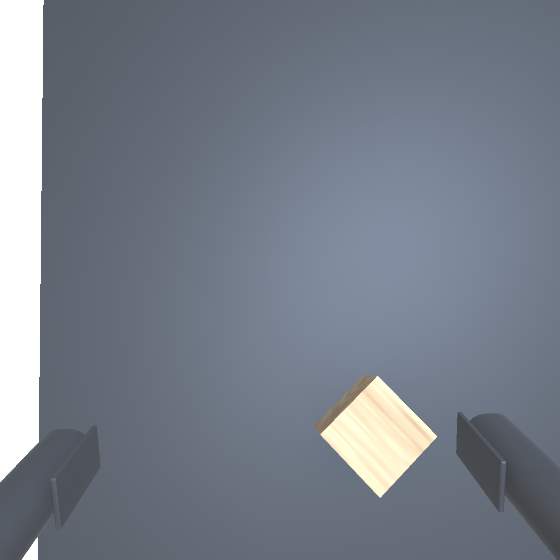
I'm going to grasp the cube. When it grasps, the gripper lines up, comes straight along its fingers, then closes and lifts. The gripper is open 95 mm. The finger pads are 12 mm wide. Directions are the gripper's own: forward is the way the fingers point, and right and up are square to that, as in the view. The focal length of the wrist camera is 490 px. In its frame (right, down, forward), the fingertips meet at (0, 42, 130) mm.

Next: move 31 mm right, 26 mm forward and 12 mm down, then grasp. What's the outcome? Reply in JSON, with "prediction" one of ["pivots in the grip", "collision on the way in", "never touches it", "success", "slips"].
{"prediction": "success"}

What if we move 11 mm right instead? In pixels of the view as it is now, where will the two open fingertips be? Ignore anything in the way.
(141, 444) and (498, 431)

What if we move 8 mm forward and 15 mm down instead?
(113, 480) and (444, 468)

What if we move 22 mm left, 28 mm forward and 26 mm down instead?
(68, 478) and (356, 467)

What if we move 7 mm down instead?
(102, 471) and (456, 457)

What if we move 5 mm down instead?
(100, 463) and (455, 450)

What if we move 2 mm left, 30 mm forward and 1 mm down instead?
(125, 403) and (416, 392)
